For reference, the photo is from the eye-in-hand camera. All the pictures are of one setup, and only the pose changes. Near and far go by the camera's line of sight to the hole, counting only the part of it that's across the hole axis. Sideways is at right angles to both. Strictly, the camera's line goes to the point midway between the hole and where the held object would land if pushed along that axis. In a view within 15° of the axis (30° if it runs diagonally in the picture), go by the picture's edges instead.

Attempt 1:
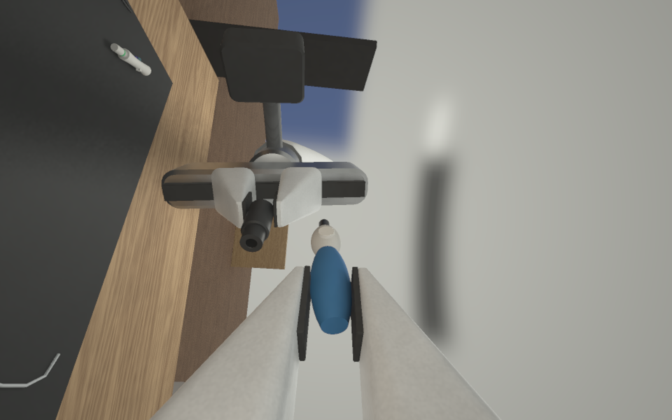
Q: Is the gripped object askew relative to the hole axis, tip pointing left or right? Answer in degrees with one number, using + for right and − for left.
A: -3

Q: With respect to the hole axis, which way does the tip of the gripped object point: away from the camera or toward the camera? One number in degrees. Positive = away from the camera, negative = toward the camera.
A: 1

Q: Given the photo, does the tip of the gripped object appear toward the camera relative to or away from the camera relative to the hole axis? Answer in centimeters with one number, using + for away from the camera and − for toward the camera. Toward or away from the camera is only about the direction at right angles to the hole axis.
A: -1.72
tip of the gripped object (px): (323, 222)
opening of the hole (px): (251, 243)
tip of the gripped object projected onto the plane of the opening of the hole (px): (323, 221)

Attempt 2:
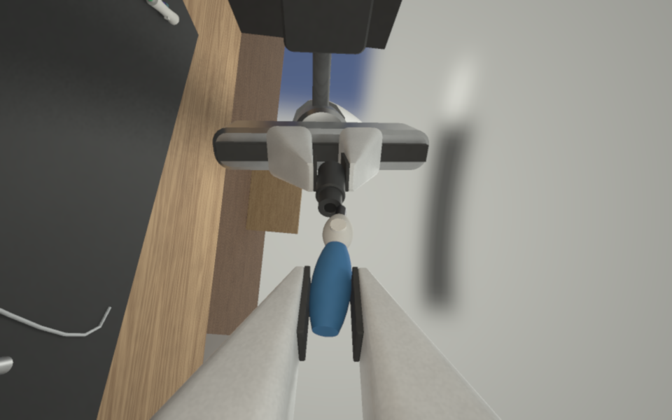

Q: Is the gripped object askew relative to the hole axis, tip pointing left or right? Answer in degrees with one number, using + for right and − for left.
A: 6

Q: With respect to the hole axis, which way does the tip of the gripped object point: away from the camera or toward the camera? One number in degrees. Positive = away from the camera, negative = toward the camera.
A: -6

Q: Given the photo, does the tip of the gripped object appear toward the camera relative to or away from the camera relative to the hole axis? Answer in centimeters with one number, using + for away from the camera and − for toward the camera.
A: -0.05
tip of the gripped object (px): (341, 208)
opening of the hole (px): (330, 208)
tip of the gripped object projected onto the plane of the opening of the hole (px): (341, 207)

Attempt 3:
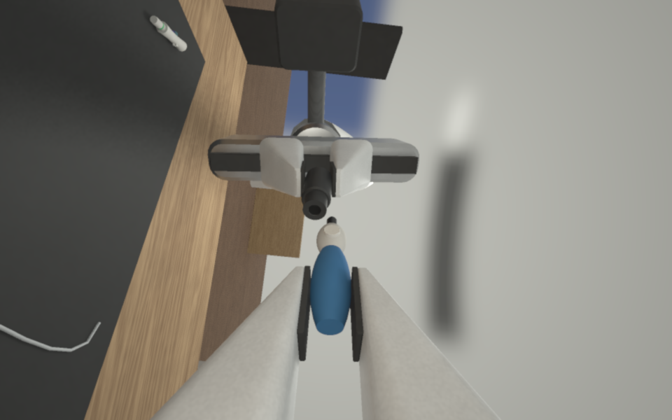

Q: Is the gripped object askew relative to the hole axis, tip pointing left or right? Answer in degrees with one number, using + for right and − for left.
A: -1

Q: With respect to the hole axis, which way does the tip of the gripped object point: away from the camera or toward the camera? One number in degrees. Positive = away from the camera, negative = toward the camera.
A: 0

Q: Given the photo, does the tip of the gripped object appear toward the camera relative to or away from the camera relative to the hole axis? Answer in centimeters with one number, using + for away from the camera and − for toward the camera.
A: 0.38
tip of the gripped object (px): (331, 219)
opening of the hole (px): (314, 210)
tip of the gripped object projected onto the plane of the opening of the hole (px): (331, 219)

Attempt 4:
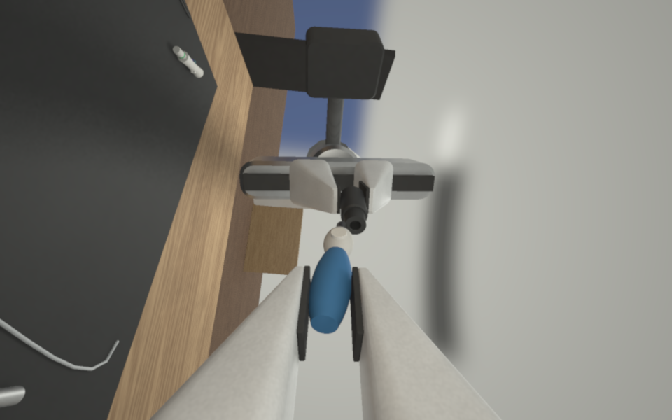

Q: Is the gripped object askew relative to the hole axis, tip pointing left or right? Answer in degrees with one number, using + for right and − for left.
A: 7

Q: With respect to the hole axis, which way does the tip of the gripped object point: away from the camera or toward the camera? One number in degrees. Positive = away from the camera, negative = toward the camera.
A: 1

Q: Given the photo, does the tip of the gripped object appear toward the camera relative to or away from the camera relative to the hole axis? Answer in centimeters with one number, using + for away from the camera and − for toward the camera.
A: -0.59
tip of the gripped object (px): (342, 224)
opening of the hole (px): (355, 225)
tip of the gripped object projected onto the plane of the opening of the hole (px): (341, 215)

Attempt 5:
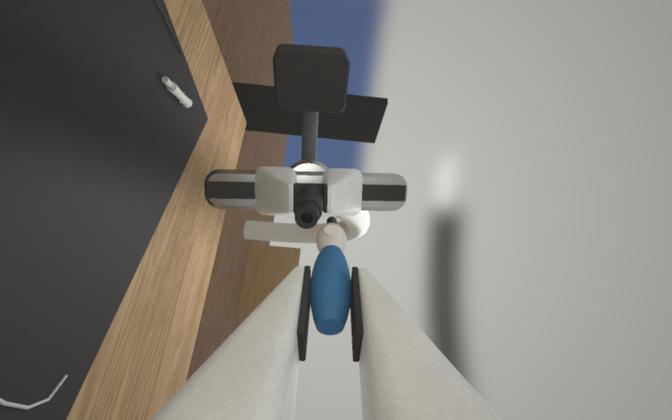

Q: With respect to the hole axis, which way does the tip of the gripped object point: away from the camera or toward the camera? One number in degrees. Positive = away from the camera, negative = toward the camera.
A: -12
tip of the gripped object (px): (331, 219)
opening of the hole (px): (306, 218)
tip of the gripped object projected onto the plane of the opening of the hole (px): (331, 219)

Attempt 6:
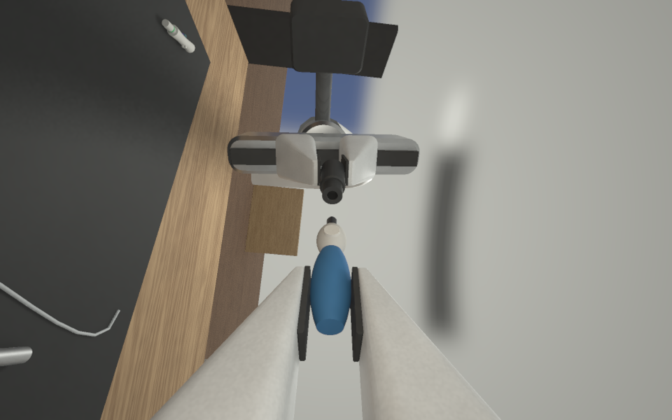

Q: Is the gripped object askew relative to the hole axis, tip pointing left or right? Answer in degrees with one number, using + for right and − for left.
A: 0

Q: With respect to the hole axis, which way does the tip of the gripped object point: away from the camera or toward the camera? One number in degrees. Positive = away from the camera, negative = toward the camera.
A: 0

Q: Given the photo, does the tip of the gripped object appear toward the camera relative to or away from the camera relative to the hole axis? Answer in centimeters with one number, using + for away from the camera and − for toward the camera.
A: 0.00
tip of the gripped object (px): (331, 219)
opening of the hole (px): (332, 195)
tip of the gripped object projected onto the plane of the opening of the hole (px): (332, 195)

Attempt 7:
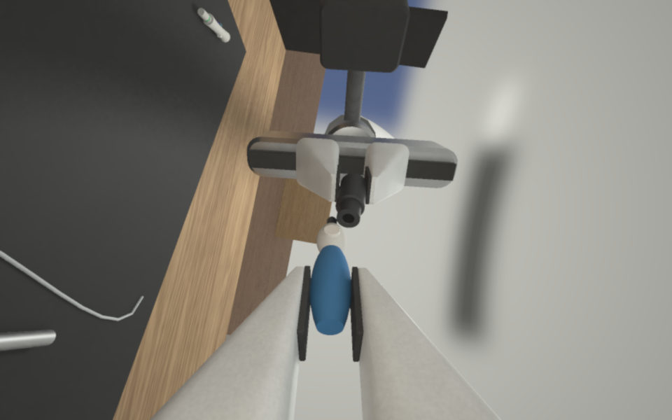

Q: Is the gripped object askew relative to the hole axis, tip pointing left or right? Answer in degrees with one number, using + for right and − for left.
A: -7

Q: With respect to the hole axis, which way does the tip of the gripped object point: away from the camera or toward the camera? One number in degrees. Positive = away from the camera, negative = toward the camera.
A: 3

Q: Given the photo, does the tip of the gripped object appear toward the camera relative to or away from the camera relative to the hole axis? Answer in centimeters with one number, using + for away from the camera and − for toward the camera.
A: 0.16
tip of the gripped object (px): (331, 219)
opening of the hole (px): (348, 218)
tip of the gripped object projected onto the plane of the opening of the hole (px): (332, 218)

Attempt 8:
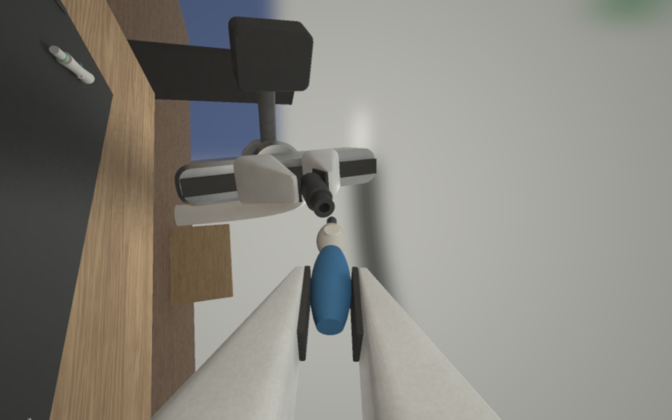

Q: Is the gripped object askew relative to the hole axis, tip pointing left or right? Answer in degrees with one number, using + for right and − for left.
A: 18
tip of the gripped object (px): (331, 219)
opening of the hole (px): (324, 208)
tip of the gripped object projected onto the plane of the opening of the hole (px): (325, 208)
